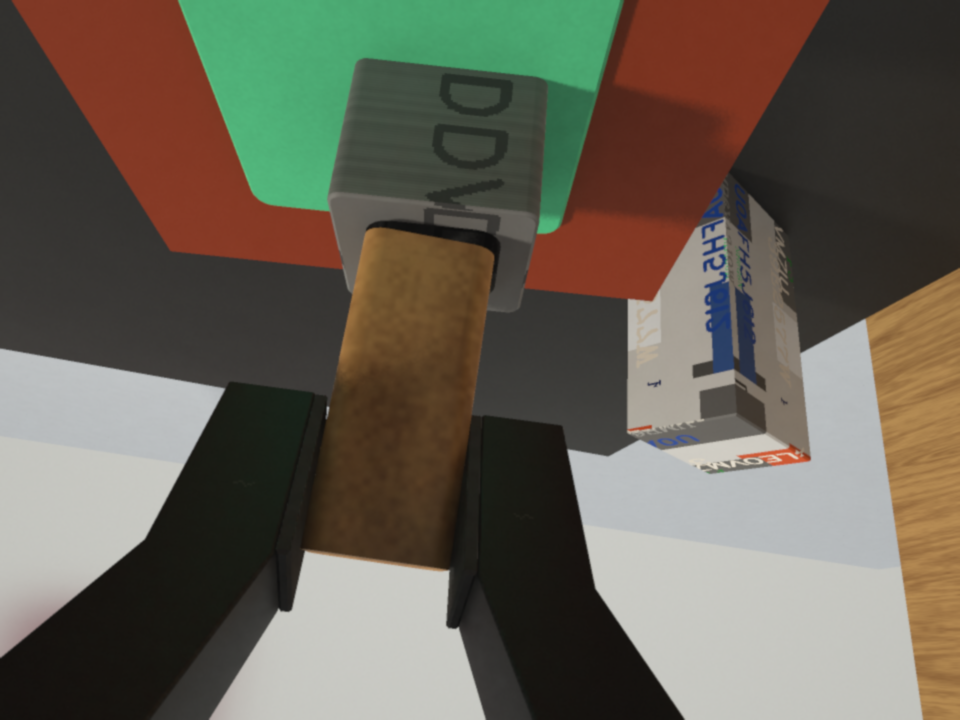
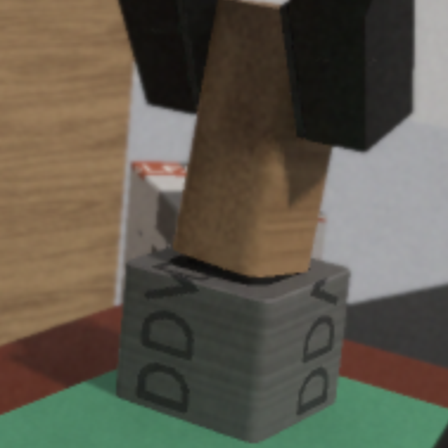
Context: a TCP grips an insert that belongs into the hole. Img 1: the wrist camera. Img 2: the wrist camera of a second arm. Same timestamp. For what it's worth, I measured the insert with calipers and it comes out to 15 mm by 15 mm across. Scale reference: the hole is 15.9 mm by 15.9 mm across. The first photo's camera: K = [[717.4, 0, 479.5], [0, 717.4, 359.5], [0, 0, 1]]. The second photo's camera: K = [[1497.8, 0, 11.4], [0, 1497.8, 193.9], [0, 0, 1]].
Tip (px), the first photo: (427, 264)
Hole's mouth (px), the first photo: (433, 261)
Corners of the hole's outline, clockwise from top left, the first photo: (363, 217), (503, 232), (492, 298), (374, 286)
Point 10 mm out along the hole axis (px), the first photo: (423, 334)
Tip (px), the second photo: (240, 259)
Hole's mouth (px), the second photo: (239, 264)
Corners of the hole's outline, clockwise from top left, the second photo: (159, 261), (221, 242), (318, 266), (259, 289)
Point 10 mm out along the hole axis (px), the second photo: (246, 194)
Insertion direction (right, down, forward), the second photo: [-0.06, 0.97, 0.24]
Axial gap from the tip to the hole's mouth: 1 mm
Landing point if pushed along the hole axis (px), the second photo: (239, 266)
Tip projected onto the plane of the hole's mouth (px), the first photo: (428, 256)

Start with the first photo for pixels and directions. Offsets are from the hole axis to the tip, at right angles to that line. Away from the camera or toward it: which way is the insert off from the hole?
toward

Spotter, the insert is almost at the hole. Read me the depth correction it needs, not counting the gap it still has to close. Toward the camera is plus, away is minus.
-1 mm

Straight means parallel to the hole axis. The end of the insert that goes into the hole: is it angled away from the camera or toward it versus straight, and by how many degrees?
Toward the camera, 6°

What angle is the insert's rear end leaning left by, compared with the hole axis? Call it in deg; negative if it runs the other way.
2

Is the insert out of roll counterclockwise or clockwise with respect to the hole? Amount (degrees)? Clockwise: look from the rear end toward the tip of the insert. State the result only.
Clockwise, 5°

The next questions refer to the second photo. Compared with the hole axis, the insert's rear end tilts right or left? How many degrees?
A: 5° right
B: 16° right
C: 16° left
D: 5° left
A

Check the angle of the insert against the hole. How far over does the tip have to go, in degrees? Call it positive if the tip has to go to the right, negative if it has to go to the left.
+5°
